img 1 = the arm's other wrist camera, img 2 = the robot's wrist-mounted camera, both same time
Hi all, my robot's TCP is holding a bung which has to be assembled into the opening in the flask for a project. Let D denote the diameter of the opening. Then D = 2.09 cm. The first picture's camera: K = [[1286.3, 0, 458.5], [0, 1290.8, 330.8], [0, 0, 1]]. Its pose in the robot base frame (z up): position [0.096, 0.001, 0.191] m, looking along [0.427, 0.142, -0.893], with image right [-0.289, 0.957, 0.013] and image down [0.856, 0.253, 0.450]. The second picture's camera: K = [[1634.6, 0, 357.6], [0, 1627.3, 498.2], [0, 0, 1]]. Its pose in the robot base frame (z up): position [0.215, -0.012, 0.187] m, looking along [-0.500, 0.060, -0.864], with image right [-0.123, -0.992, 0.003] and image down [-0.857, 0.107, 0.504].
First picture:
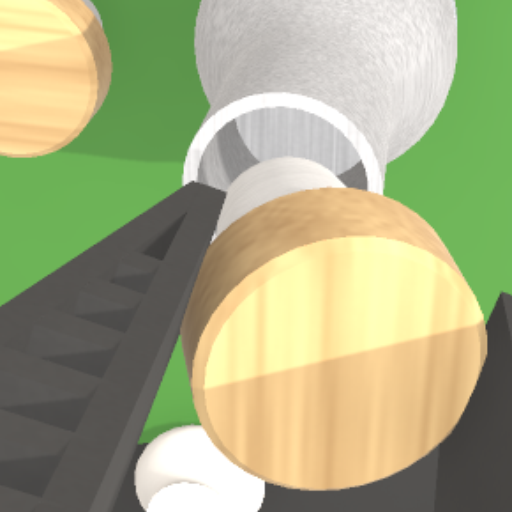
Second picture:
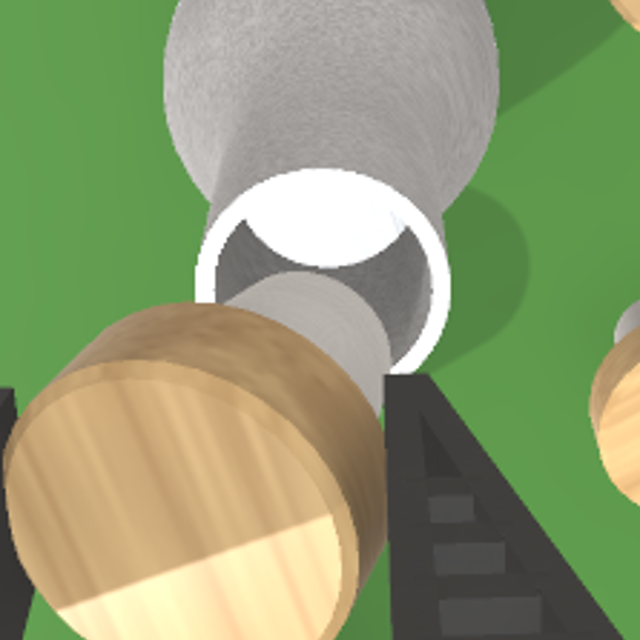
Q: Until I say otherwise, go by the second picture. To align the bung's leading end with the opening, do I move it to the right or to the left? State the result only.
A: right
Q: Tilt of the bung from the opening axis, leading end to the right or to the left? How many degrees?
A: right, 17°
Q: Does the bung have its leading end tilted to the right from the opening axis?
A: yes
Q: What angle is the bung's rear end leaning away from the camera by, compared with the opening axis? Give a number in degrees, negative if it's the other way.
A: 2
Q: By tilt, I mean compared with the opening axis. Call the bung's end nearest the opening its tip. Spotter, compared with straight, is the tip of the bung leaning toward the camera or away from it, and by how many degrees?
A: Toward the camera, 2°
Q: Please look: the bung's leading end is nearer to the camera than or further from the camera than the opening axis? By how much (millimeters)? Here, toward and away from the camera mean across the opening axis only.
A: further, 1.1 mm
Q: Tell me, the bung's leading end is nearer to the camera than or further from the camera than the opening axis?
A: further
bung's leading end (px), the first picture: [284, 219]
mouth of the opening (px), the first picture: [282, 189]
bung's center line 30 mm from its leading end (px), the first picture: [340, 360]
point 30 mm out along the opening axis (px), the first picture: [250, 295]
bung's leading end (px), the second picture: [309, 350]
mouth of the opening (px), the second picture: [323, 291]
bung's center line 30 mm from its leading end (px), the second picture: [184, 520]
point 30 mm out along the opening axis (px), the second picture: [317, 440]
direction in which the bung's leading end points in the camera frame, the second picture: [0.29, -0.50, 0.82]
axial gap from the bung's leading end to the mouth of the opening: 10.9 mm
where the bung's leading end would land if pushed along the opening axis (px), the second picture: [311, 302]
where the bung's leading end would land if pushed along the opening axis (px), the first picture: [294, 185]
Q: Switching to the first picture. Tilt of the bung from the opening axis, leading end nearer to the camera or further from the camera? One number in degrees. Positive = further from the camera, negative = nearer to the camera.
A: 0
